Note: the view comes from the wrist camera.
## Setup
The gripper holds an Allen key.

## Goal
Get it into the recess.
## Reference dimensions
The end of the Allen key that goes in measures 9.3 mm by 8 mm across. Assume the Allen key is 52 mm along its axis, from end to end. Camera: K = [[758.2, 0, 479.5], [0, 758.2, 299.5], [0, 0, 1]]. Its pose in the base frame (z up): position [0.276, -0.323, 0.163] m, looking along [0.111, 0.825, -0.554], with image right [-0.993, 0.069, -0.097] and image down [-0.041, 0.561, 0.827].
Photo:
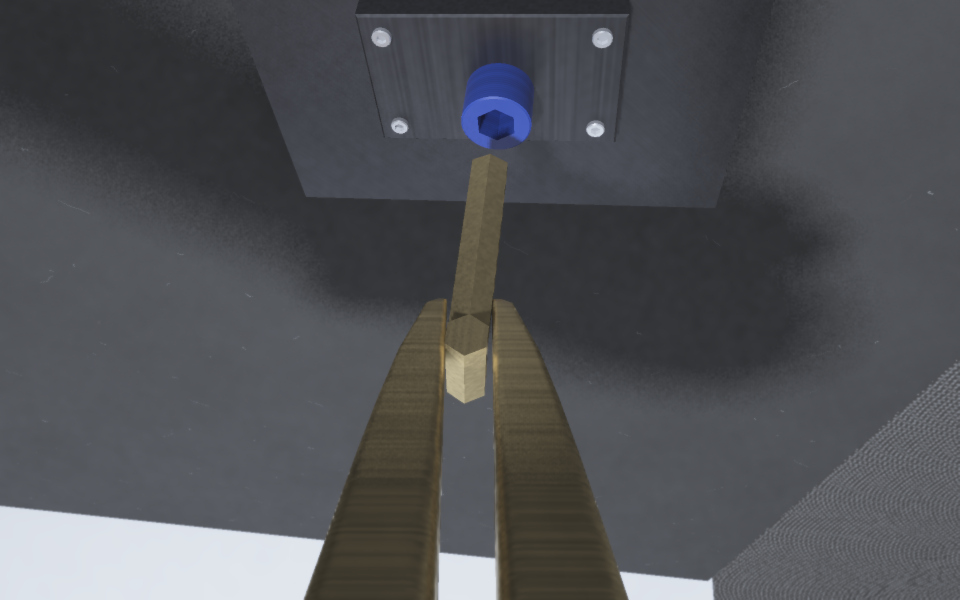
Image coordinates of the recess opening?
(496, 125)
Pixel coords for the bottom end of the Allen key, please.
(490, 166)
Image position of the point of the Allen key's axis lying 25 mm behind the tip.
(478, 254)
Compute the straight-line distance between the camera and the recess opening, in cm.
18.5 cm
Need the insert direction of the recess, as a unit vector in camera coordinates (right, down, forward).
[0.10, -0.83, 0.55]
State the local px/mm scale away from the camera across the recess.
3.1
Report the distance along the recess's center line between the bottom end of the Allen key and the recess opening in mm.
12.9 mm
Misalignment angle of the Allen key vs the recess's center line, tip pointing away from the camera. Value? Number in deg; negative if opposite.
-1
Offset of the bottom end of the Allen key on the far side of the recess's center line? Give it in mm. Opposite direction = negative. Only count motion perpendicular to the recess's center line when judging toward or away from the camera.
0.6
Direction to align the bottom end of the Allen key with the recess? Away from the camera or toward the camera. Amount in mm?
toward, 0.6 mm
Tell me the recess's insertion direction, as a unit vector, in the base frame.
[0.00, 0.00, -1.00]
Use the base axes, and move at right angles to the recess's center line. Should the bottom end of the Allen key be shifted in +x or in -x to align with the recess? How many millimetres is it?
-x, 0.3 mm
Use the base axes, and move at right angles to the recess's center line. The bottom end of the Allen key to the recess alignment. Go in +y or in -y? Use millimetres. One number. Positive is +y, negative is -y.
-0.5
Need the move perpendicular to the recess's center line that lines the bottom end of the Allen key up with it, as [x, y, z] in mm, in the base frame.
[-0.3, -0.5, 0.0]
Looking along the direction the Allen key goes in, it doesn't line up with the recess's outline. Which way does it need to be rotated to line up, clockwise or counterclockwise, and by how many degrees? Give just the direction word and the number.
counterclockwise 5
